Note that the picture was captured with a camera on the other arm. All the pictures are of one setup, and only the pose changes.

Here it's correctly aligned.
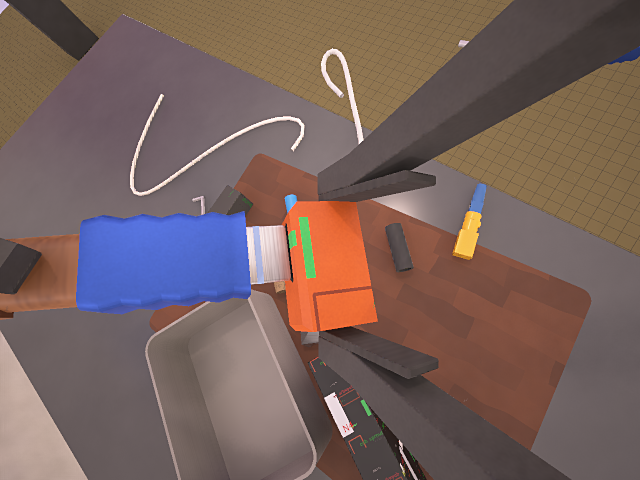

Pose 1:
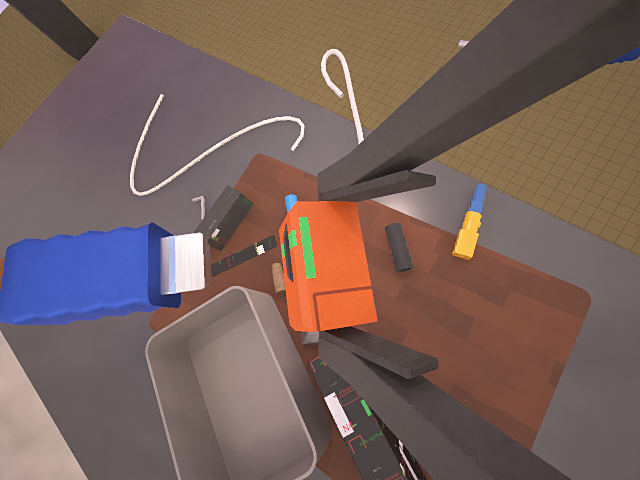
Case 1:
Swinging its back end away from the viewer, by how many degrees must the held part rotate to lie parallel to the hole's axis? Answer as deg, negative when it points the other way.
-14.8
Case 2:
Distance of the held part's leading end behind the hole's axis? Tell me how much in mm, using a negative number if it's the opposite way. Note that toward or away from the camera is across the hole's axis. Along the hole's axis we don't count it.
+6
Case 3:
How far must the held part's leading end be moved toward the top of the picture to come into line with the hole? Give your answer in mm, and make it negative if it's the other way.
0
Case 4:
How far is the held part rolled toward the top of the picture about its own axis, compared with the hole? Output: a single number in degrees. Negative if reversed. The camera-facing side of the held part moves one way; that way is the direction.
+1.6
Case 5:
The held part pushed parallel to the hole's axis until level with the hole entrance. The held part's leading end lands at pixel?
(284,255)

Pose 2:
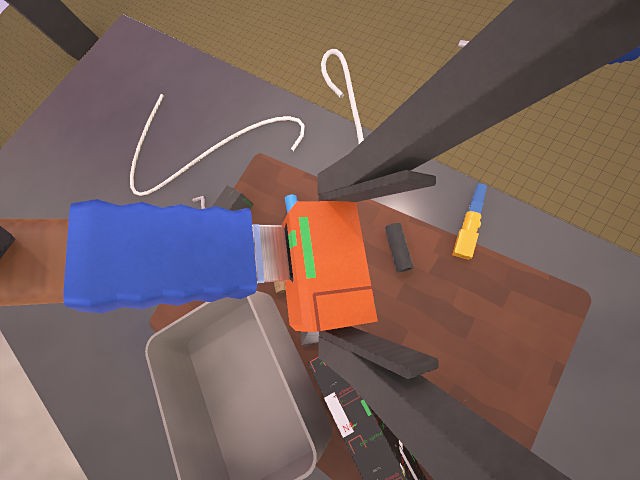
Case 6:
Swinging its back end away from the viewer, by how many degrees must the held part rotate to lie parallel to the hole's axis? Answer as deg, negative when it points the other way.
+11.8
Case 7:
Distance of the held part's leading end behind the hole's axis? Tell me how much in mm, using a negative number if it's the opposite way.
0
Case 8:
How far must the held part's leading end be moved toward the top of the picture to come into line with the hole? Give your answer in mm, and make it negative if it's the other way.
0
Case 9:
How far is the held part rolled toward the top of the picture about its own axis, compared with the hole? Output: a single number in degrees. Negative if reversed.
0.0
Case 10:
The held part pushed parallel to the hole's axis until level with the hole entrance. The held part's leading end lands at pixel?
(287,254)

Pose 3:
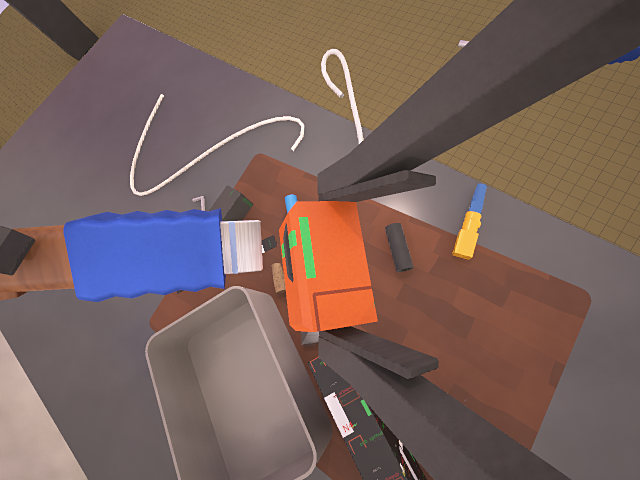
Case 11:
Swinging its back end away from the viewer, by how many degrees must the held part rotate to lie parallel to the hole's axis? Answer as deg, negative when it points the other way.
-2.8
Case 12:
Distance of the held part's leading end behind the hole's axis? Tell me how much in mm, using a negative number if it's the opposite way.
+10
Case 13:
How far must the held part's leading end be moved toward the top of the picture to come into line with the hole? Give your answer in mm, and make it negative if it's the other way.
-4
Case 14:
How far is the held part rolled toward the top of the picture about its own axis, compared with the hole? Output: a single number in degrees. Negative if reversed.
-27.3
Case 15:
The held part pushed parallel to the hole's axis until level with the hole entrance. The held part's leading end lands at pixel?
(280,242)

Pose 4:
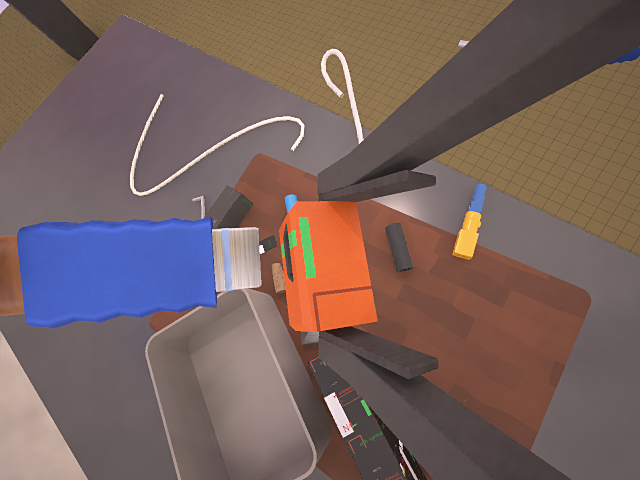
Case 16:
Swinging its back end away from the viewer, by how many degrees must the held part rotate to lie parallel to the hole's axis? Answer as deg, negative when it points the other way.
0.0
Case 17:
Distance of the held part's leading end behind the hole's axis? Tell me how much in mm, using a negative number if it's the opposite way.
-3
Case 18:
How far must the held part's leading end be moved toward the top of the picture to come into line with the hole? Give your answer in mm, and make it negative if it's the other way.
0
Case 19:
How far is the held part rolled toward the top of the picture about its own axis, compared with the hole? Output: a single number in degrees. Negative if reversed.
-18.2
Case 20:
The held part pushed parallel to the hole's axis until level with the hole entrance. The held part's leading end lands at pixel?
(289,253)

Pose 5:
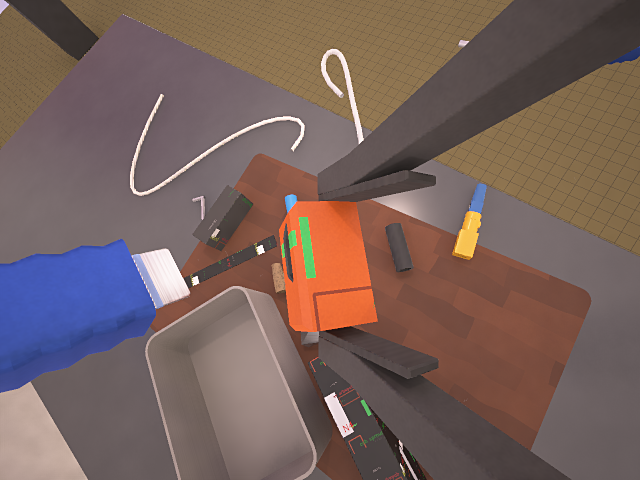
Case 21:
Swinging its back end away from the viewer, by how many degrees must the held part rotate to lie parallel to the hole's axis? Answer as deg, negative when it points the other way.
+31.1
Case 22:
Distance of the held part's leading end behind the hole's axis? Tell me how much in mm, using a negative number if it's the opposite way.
+10
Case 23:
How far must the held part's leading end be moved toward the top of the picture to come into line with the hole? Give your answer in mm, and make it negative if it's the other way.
+4
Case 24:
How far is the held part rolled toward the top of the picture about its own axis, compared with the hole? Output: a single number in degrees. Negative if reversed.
+13.0
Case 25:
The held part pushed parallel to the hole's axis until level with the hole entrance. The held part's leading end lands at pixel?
(282,266)

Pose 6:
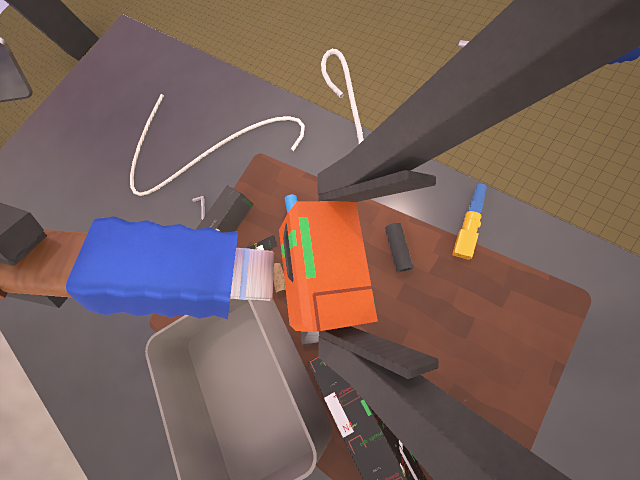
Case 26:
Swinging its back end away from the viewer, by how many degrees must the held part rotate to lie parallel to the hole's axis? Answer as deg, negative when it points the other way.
-1.7
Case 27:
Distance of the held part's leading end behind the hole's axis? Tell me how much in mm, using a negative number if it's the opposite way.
+7
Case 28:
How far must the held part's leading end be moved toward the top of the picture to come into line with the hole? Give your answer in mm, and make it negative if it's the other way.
+7
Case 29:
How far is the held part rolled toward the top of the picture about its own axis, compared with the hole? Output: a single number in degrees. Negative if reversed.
+15.1
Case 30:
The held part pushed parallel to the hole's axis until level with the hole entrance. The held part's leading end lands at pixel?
(285,277)
